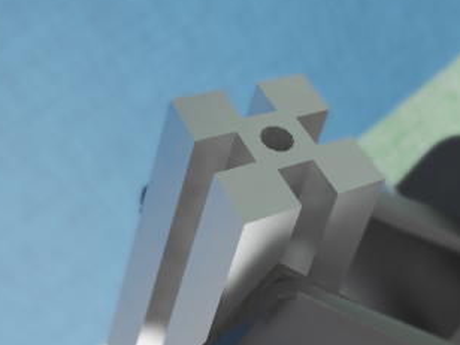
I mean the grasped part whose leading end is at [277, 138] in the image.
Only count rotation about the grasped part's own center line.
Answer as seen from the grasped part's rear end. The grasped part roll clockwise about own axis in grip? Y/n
Yes
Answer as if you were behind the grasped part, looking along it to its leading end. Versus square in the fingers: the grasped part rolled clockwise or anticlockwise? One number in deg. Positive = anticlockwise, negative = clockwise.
-10
